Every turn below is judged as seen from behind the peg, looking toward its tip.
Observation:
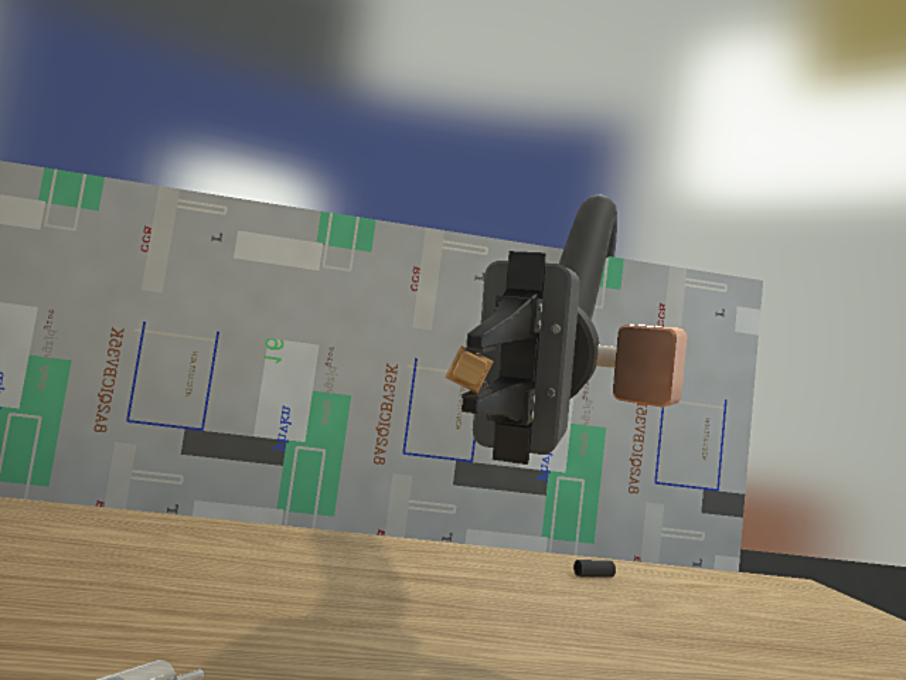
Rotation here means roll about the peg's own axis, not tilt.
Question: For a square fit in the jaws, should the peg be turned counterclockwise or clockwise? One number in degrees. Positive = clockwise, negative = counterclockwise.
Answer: 22
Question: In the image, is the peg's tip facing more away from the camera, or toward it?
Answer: Toward
